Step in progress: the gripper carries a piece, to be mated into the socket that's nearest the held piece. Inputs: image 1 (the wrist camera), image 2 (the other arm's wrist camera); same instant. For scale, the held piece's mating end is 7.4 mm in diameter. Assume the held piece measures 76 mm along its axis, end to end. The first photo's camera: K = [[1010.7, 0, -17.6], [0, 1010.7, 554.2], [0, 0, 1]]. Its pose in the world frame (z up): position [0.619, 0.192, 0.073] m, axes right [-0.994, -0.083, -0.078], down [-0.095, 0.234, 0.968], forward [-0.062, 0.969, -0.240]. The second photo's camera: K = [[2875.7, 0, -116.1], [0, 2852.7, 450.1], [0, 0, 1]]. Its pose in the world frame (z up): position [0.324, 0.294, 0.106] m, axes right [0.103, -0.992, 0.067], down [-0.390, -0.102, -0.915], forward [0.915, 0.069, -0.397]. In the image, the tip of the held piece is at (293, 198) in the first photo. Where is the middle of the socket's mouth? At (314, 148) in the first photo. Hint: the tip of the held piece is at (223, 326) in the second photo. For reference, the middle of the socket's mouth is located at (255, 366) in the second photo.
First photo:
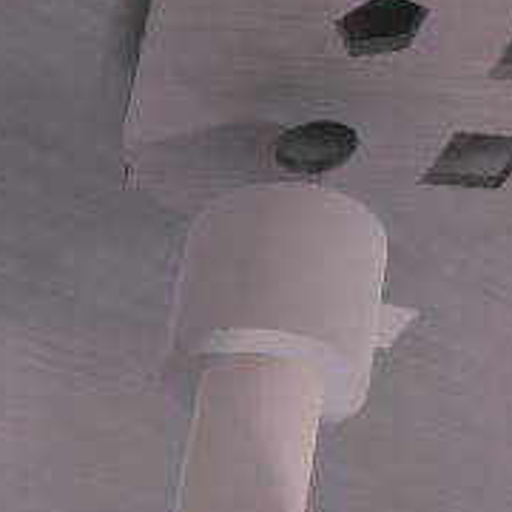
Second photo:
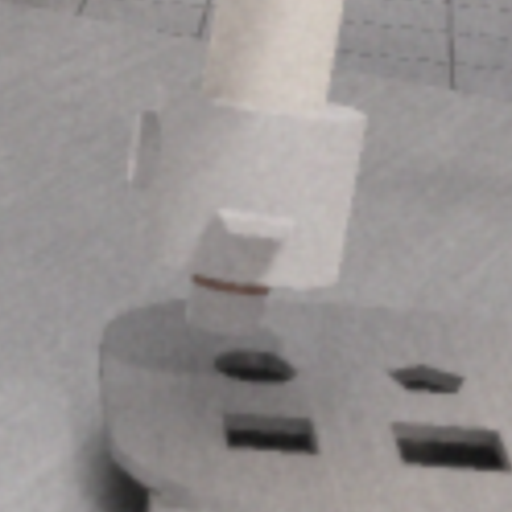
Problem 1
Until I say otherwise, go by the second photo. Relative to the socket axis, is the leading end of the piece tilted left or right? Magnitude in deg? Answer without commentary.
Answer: left, 2.7°
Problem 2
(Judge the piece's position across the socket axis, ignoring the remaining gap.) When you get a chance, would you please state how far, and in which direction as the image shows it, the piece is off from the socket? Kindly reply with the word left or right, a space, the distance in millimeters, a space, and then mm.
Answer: left 3.5 mm
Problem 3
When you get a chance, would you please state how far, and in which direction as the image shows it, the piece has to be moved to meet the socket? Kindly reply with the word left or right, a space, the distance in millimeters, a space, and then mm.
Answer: right 3.5 mm
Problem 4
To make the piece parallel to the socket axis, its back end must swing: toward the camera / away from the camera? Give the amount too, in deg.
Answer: toward, 9.6°
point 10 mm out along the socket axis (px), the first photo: (315, 237)
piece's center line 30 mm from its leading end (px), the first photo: (248, 458)
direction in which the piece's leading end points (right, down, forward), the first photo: [0.23, -0.92, 0.30]
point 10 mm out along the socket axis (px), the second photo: (268, 269)
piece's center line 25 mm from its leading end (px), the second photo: (268, 69)
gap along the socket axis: 3.5 mm
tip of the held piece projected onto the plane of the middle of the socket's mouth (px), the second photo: (219, 359)
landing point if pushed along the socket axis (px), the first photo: (293, 168)
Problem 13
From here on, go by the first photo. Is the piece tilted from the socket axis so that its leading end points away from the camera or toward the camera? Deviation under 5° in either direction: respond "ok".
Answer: away
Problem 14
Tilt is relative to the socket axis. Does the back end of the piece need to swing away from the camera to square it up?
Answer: Yes
